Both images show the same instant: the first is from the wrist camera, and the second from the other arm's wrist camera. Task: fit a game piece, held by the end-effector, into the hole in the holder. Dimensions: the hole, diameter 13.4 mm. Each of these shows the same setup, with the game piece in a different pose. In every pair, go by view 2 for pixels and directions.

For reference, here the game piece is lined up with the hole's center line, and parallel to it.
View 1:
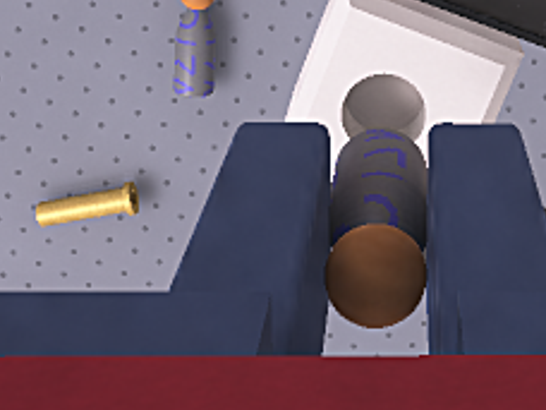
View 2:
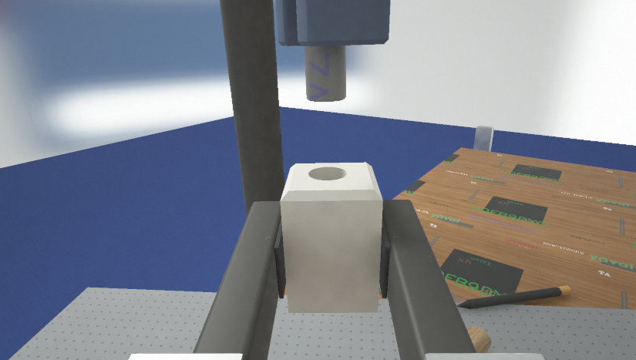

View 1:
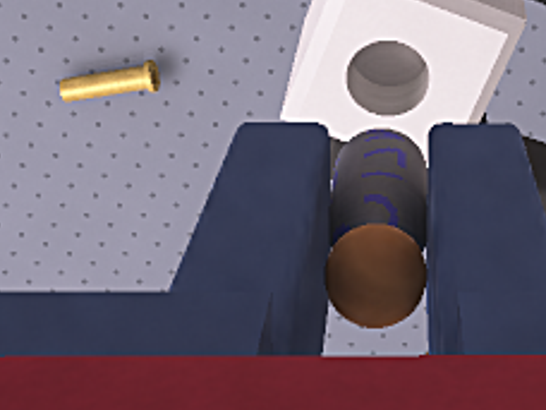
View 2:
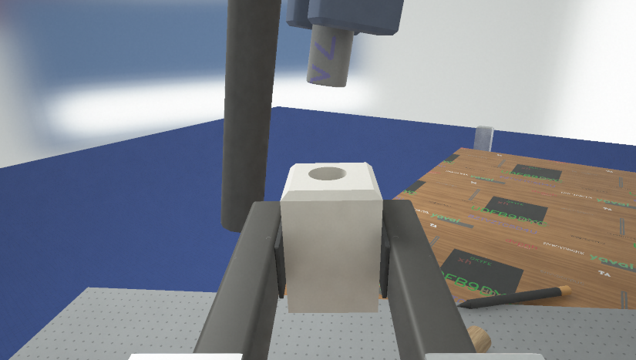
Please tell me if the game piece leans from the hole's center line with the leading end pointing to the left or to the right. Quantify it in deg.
9° left
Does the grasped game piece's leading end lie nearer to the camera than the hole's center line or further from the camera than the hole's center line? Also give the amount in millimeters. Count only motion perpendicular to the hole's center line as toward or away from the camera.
0.0 mm
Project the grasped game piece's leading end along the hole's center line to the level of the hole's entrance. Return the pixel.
(327, 173)

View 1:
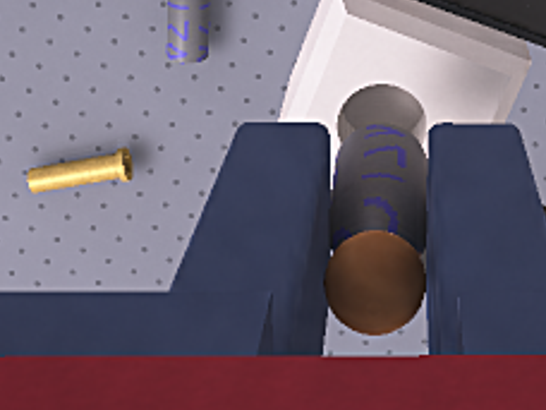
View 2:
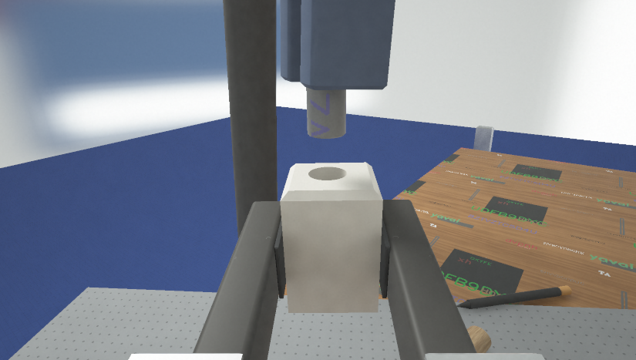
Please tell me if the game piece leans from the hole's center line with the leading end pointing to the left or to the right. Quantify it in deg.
1° left
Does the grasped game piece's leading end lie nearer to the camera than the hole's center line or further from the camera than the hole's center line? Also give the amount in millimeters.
0.2 mm nearer
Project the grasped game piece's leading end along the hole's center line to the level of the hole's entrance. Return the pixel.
(327, 173)

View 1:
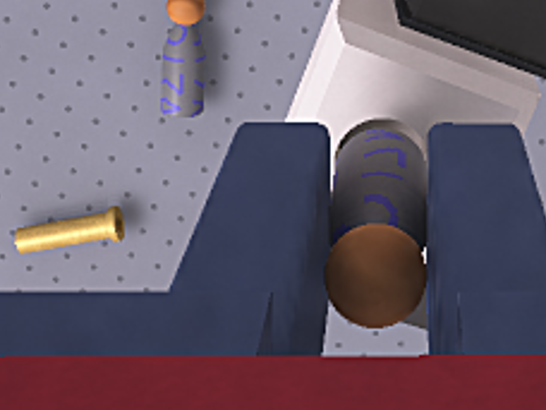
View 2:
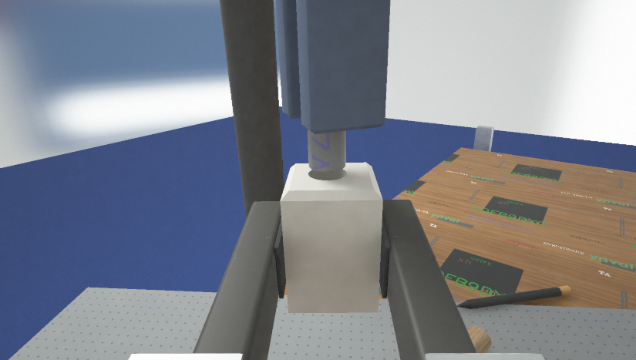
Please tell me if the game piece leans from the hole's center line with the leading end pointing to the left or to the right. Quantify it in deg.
0°
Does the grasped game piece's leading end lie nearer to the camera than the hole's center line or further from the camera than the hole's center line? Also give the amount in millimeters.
0.1 mm further
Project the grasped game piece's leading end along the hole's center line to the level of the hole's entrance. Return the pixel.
(327, 173)
